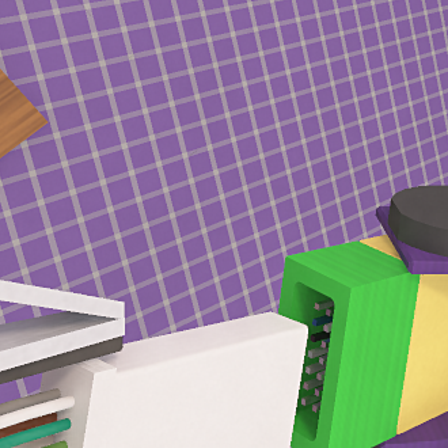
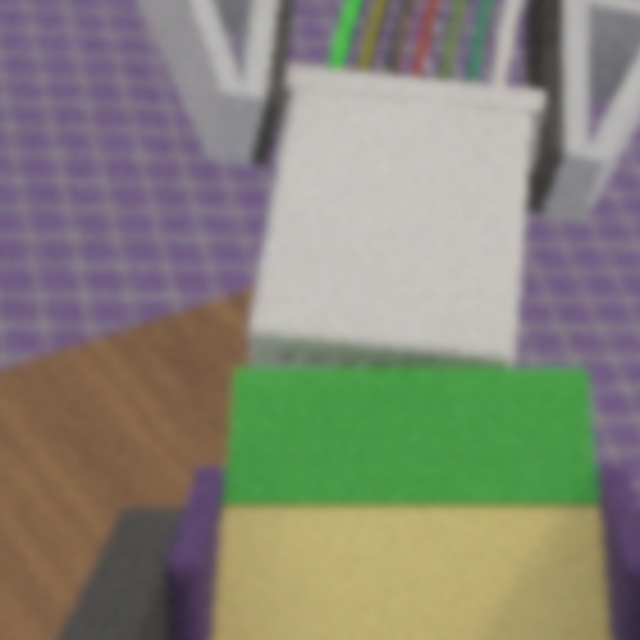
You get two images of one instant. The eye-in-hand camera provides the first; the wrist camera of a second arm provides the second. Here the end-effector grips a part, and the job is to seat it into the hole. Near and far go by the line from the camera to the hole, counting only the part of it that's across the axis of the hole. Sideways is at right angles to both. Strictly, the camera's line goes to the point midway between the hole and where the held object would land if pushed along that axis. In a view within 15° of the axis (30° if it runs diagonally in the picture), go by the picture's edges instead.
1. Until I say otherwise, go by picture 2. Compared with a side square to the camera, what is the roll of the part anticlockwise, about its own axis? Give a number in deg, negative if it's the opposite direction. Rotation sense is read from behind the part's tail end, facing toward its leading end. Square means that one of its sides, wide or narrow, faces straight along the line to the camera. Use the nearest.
-2
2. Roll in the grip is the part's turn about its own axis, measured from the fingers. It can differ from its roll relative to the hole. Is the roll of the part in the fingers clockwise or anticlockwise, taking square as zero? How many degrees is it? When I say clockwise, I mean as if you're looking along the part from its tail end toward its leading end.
clockwise, 9°
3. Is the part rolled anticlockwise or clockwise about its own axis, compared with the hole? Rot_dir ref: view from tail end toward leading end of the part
anticlockwise
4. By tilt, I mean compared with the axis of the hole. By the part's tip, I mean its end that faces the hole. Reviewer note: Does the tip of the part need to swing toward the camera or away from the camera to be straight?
The tip needs to swing 4° toward the camera.
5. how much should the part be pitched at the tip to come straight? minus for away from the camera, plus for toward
+4°
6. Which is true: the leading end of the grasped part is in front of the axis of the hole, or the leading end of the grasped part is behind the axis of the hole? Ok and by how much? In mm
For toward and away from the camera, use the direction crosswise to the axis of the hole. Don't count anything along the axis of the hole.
in front, 0.8 mm
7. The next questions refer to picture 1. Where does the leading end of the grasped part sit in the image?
(278, 392)
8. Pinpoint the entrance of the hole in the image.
(305, 361)
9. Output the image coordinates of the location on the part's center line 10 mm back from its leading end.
(200, 417)
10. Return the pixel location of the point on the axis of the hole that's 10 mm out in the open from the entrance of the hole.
(227, 387)
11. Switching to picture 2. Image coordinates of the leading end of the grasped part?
(378, 376)
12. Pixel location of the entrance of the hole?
(411, 431)
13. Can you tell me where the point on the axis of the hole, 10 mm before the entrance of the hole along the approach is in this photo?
(411, 320)
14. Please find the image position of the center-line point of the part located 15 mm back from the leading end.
(399, 210)
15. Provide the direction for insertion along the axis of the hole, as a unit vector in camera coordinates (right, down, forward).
[0.00, 0.66, -0.75]
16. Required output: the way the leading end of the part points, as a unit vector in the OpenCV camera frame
[-0.09, 0.71, -0.70]
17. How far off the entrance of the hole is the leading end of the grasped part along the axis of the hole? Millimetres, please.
4.0 mm
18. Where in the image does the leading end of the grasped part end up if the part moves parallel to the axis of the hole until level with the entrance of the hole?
(377, 422)
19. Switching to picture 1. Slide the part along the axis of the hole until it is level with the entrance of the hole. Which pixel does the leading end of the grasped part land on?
(307, 381)
